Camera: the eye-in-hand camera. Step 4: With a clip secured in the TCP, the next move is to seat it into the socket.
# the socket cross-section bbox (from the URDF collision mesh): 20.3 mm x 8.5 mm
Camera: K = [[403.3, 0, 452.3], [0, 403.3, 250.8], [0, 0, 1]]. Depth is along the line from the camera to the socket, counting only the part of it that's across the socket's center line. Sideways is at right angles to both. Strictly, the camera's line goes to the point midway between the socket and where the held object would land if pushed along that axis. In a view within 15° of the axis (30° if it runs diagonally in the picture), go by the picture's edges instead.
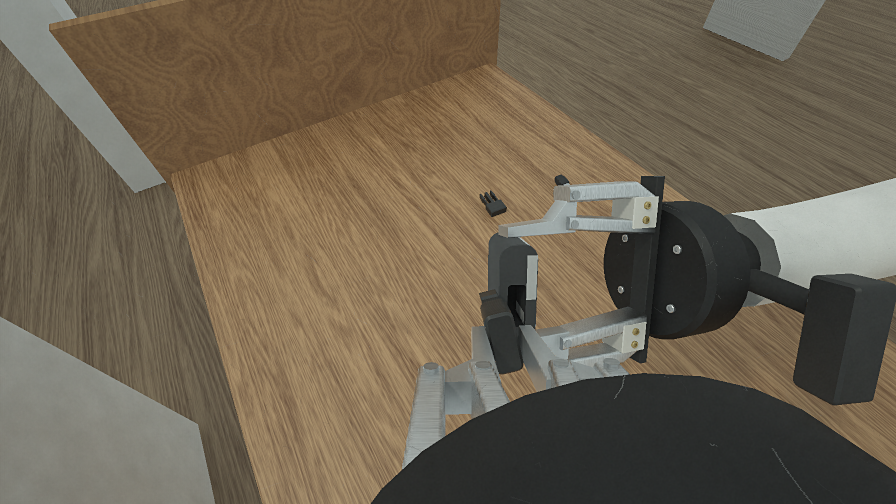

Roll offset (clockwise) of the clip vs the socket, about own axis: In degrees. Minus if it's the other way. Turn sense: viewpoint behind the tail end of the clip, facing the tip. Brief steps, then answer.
Across its tip, its midline runs from (483, 311) to (499, 307)
Matched to the socket, that would run from (482, 309) to (499, 308)
So it's rolled about 13° counterclockwise
So: -13
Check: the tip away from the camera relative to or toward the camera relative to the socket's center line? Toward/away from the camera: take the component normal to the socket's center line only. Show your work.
Tip at (491, 309), socket at (516, 306)
Gap along the axis ≈ 4.0 mm
Pushed straight in, it lands at (490, 306)
Its miss has a component of 11.8 px toward the camera
Scale that way ≈ 2.05 px/mm
Offset = 11.8 / 2.05 = 5.8 mm
So: Toward
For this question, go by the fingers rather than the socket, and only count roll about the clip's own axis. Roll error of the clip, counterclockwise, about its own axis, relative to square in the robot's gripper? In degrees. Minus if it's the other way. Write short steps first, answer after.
Across its tip, its midline runs from (483, 311) to (499, 307)
Square in the fingers, that would run from (482, 309) to (499, 308)
So it's rolled about 13° counterclockwise
So: 13
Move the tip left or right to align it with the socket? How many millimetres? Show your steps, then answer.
Tip at (491, 309), socket at (516, 306)
Gap along the axis ≈ 4.0 mm
Pushed straight in, it lands at (490, 306)
Its miss has a component of 23.7 px left
Scale that way ≈ 2.18 px/mm
Offset = 23.7 / 2.18 = 10.9 mm
So: Right, 10.9 mm
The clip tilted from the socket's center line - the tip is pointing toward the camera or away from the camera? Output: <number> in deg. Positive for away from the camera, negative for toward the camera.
1
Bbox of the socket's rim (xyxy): [507, 284, 526, 327]
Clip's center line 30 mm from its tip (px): (501, 335)
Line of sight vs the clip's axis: 21°
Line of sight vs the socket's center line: 23°
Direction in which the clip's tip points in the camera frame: [-0.03, -0.19, 0.98]
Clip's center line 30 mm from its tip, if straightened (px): (502, 336)
